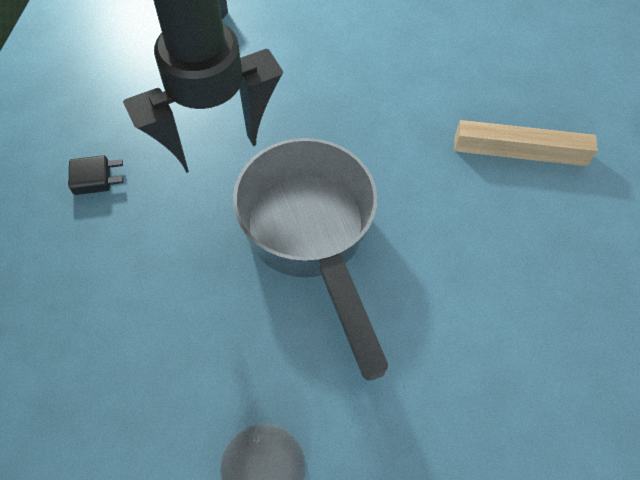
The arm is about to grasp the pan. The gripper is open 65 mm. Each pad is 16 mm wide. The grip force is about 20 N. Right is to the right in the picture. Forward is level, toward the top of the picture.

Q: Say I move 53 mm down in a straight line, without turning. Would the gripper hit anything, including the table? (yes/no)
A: yes
